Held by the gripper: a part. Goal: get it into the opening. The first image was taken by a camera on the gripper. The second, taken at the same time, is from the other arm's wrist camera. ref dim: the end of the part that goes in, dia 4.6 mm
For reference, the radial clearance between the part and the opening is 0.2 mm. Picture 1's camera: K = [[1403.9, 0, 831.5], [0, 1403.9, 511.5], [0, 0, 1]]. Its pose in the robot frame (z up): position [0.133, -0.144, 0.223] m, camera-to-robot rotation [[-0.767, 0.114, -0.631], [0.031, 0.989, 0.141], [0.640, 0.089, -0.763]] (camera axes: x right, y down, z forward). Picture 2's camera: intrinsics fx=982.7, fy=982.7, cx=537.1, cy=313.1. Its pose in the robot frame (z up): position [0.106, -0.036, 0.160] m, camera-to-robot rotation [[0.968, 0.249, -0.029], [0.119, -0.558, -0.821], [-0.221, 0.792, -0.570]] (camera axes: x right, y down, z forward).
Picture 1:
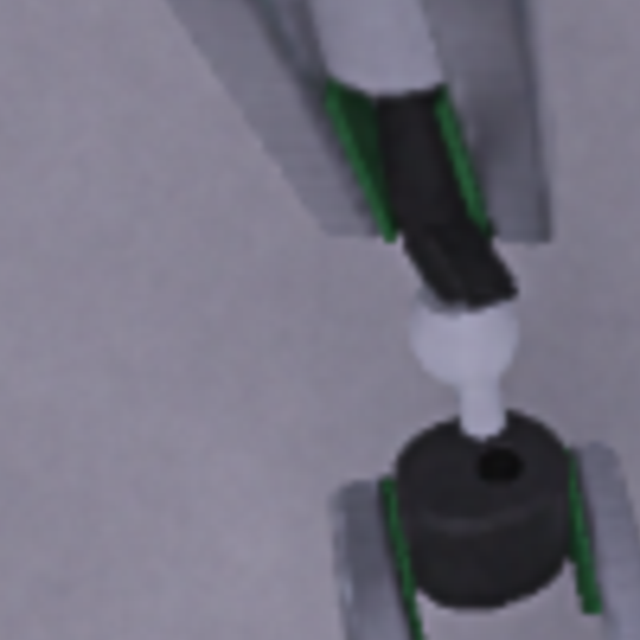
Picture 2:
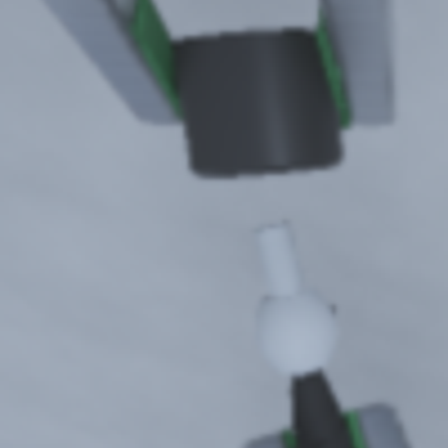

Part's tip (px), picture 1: (484,421)
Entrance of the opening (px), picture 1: (499,464)
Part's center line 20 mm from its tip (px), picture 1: (452,278)
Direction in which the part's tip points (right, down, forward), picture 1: [-0.05, 0.60, 0.80]
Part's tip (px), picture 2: (272,226)
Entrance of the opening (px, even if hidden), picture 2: (253,174)
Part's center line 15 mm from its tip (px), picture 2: (299,341)
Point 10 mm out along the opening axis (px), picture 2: (265,256)
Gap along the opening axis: 6.5 mm
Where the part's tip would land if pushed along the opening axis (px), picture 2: (264,173)
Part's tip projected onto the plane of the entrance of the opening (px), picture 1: (486,460)
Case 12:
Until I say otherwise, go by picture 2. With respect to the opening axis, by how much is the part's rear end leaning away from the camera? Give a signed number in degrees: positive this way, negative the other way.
+1
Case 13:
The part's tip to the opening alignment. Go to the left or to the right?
Left
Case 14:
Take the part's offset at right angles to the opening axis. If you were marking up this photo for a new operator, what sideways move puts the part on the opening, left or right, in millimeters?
Left, 1.3 mm
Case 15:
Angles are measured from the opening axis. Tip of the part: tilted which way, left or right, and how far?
5° to the left
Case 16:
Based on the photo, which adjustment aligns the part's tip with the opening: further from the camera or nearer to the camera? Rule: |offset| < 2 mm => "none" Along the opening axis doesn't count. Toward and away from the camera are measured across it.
none
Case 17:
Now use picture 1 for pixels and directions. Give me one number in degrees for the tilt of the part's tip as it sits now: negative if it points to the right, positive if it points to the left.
-5°
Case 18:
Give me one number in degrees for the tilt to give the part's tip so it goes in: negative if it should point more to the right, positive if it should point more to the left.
+5°
